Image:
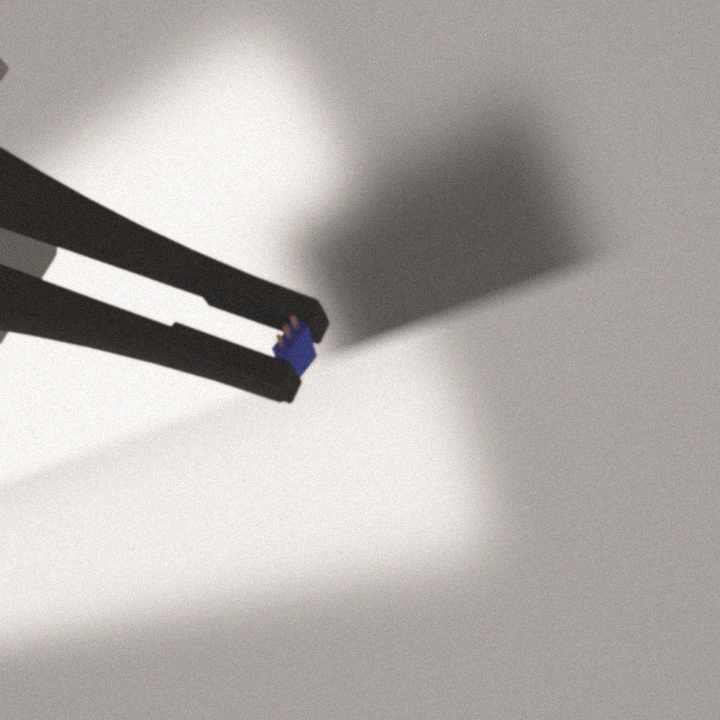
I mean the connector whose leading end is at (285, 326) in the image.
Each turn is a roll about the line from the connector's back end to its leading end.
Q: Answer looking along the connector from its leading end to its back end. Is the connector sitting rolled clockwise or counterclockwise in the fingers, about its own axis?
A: Clockwise
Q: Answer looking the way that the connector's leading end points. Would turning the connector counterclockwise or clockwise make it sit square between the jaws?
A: Clockwise
